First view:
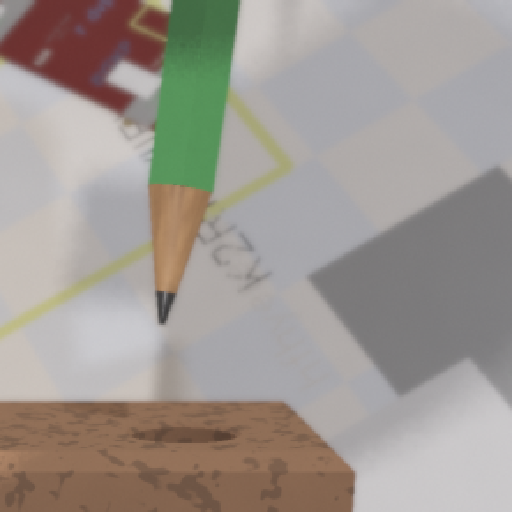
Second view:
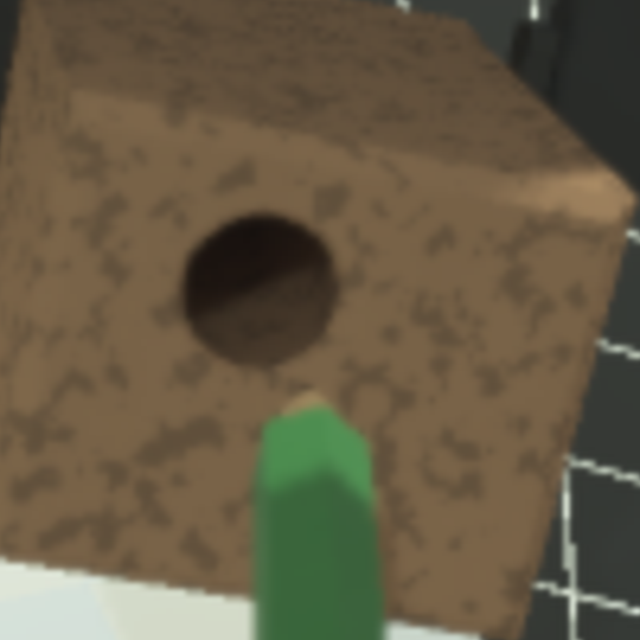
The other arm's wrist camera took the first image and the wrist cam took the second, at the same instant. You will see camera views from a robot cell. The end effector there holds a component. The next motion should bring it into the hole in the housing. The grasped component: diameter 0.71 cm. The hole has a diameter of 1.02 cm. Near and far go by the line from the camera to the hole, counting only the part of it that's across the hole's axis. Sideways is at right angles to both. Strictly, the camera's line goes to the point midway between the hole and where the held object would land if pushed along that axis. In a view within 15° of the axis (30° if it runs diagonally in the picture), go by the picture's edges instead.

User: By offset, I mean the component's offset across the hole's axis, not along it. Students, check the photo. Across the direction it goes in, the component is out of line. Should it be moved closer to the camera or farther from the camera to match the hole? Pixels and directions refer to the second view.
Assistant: Closer
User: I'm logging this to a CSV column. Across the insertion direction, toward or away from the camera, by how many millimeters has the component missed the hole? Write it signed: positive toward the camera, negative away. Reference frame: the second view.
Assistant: -4
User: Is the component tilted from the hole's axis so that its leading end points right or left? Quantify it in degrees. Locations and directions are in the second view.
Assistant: Right, 8 degrees
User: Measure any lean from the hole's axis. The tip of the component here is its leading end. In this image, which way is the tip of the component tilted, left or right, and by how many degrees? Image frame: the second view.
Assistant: Right, 8 degrees
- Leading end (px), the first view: [161, 324]
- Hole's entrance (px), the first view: [183, 432]
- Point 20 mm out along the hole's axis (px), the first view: [186, 216]
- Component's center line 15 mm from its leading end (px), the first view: [183, 163]
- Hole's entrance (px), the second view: [261, 294]
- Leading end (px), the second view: [306, 391]
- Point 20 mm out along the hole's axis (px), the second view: [309, 387]
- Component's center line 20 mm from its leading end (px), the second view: [312, 504]
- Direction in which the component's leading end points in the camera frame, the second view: [-0.01, -0.42, 0.91]
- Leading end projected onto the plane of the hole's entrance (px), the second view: [282, 345]
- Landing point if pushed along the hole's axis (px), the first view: [161, 426]
